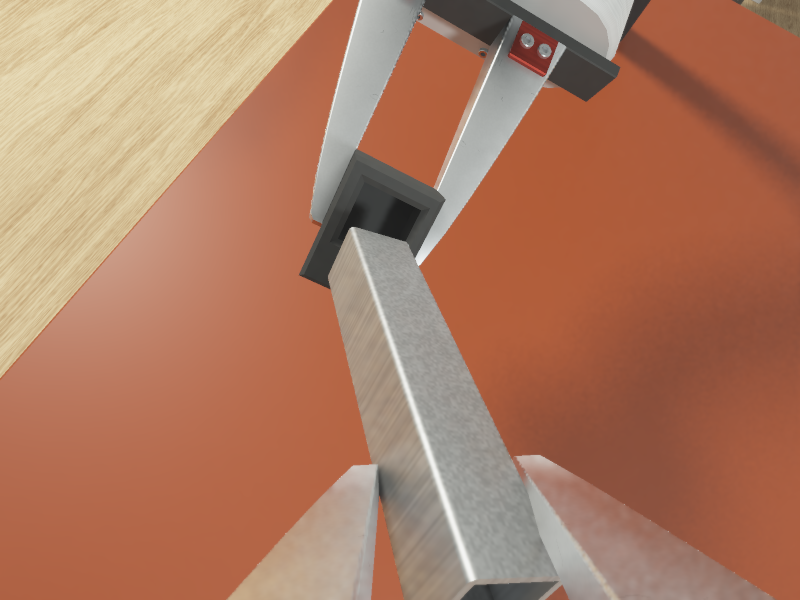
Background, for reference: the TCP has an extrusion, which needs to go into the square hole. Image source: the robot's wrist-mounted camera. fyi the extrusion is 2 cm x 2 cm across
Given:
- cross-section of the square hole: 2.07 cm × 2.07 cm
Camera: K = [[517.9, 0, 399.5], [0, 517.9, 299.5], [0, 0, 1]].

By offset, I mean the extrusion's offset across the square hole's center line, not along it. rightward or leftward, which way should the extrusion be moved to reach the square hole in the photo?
rightward
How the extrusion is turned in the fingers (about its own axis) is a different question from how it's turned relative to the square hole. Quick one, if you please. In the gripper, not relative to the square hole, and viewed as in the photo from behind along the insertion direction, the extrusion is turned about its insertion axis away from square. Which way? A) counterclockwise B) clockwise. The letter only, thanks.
B
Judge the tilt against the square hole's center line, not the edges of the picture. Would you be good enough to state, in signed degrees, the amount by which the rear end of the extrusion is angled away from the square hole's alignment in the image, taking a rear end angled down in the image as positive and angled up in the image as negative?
+19°
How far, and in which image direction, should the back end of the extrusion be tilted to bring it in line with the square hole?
11° to the left
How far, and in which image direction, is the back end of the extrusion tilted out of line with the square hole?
11° to the right
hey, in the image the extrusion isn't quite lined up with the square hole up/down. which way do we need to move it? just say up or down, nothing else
up
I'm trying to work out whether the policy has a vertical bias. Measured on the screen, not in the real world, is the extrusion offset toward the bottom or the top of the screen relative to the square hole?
Bottom
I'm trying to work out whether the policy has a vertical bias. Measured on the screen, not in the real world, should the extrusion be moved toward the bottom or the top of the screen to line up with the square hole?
Top
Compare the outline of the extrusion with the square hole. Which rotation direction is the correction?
Clockwise
